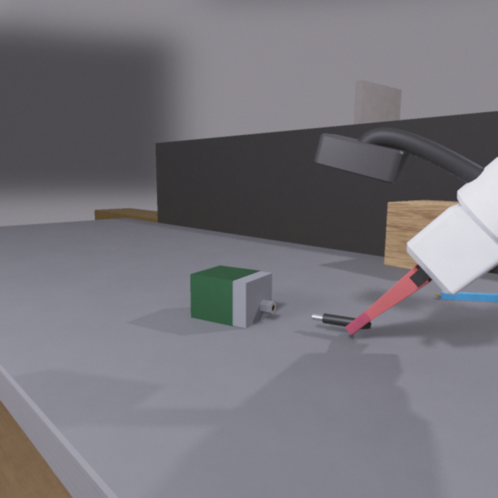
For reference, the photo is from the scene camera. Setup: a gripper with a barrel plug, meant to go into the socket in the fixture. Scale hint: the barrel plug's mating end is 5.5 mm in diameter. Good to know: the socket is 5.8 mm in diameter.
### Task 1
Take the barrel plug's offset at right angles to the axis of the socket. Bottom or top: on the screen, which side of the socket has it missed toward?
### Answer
bottom
